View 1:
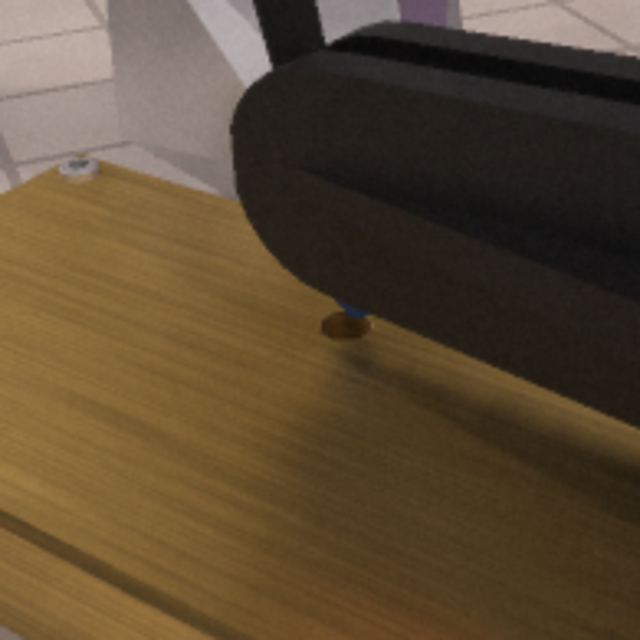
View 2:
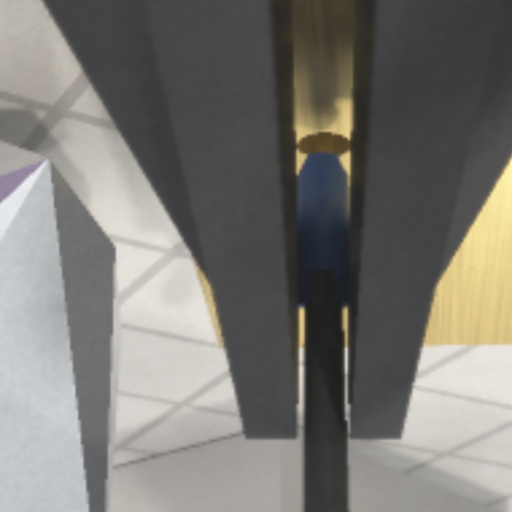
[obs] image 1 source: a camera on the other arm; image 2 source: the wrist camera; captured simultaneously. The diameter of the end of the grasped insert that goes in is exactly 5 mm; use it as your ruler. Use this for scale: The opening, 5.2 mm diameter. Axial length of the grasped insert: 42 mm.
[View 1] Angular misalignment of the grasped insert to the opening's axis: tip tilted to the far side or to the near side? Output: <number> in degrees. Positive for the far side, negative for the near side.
-8

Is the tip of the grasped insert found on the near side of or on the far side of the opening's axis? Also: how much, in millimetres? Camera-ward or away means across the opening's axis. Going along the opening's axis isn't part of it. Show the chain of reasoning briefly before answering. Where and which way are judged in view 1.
View 1: tip at [363, 311], opening at [345, 325]
View 2: tip at [322, 156], opening at [324, 146]
Let g be the gap along the axis, d the offset away from view 1's camera, and s the offset to the right in view 1
s ≈ 1.8 mm
In view 1 it looks 1.4 mm out along the axis: 0.85 g + 0.53 d = 1.4
In view 2 it looks -0.2 mm across the axis (right is positive): -0.77 d - 0.63 s = -0.2
Solving: g = 2.4 mm, d = -1.2 mm
Final answer: near side, 1.2 mm

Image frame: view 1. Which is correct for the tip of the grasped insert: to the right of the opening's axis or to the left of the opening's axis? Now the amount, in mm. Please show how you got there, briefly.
Tip at [363, 311], opening at [345, 325]
Gap along the axis ≈ 2.4 mm
Pushed straight in, it lands at [364, 331]
Its miss has a component of 18.4 px right
Scale that way ≈ 9.95 px/mm
Offset = 18.4 / 9.95 = 1.8 mm
Final answer: right, 1.8 mm

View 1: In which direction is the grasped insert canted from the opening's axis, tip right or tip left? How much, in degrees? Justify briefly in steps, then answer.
Tip at [363, 311]
30 mm back along its center line: [289, 21]
If it were straight, that would be at [351, 25]
The difference has a component of 62.6 px left
At about 10.96 px/mm, that's 62.6 / 10.96 = 5.7 mm
Its rear end leans asin(5.7 / 30) = 11° that way, so its tip points right
Final answer: right, 11°
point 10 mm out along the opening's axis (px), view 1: [341, 238]
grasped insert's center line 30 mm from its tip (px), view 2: [325, 469]
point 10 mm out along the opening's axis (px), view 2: [324, 238]
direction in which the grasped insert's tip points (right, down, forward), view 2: [-0.01, -0.99, 0.16]
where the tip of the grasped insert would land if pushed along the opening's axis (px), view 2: [322, 135]
